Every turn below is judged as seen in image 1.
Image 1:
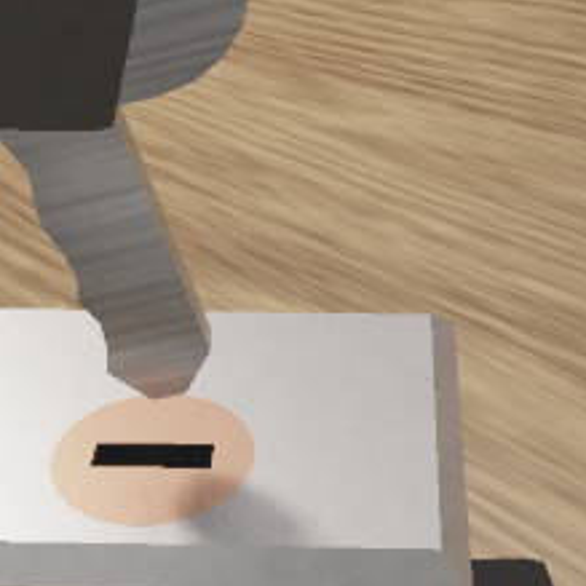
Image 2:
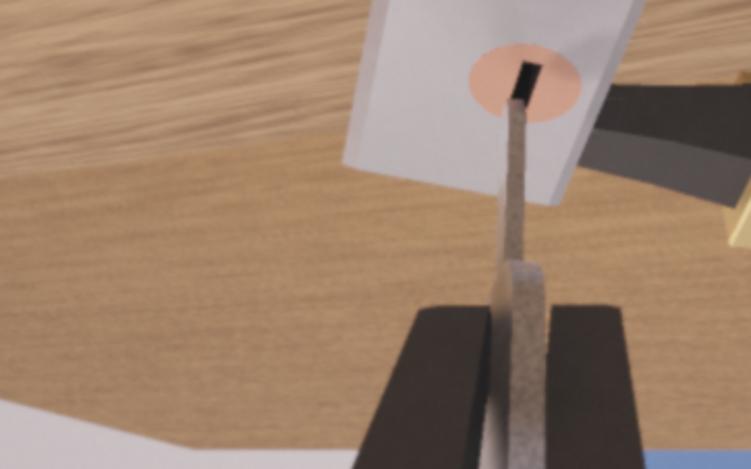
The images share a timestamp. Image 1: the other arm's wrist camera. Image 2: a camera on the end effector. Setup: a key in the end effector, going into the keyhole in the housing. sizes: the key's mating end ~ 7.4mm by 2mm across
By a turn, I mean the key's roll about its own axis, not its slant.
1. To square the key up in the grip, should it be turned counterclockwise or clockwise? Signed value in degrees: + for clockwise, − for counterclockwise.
-15.6
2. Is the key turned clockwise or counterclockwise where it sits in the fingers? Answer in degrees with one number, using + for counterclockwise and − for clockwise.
-15.6
